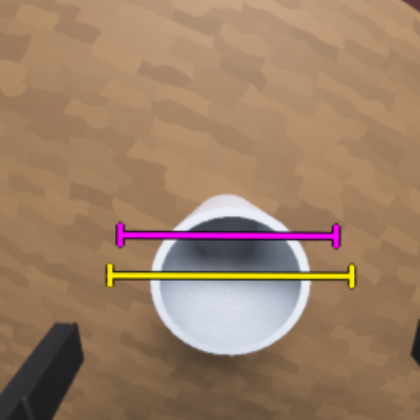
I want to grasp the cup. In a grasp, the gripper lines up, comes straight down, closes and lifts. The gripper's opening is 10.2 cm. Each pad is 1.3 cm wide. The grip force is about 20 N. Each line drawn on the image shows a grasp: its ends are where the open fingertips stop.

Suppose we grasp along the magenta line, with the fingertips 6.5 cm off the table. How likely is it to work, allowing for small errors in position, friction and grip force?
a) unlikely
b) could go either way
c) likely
c
